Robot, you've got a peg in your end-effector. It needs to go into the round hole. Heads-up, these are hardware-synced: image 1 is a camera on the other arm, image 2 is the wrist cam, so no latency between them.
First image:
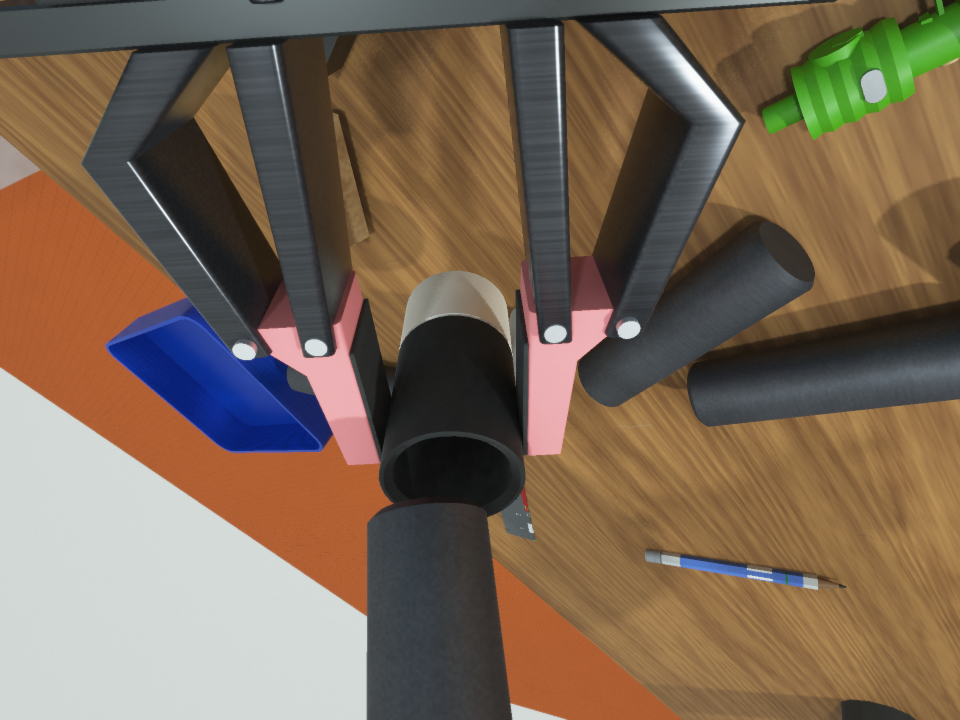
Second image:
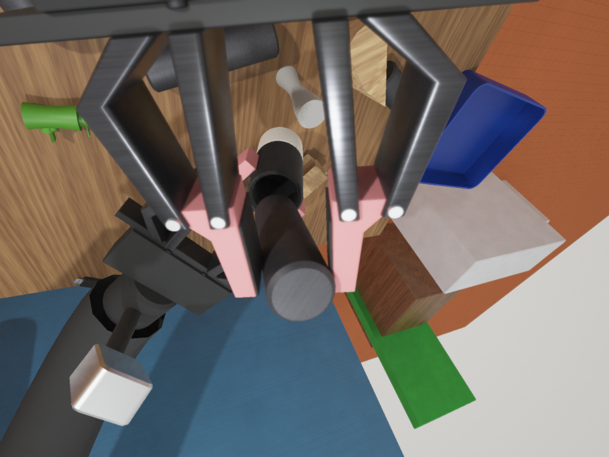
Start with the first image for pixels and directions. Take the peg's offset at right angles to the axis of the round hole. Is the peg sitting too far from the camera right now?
No

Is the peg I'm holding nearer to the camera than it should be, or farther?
It's nearer than it should be.

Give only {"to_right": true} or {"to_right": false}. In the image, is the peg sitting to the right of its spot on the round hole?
{"to_right": false}

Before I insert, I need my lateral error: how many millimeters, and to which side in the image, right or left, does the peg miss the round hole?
5.7 mm, left

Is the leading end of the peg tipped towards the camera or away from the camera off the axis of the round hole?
Towards

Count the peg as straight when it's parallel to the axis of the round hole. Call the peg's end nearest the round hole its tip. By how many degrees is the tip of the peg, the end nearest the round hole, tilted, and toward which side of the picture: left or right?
7.1° to the left

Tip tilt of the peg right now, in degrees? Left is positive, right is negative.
+7.1°
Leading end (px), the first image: (427, 512)
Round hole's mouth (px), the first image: (452, 482)
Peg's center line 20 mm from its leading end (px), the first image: (433, 607)
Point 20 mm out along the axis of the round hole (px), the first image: (450, 556)
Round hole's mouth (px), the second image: (275, 196)
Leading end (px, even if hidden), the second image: (275, 214)
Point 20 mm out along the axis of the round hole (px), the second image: (273, 214)
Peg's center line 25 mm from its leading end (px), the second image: (280, 228)
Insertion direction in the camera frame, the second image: [-0.01, -0.62, 0.78]
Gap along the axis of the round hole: 11.0 mm
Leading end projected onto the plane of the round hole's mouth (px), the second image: (276, 204)
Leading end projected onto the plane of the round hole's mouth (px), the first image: (429, 474)

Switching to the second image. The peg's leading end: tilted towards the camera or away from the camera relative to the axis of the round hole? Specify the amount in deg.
17.4° away

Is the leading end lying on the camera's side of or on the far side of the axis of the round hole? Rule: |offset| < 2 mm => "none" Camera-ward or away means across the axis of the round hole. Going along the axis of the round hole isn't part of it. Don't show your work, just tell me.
Far side
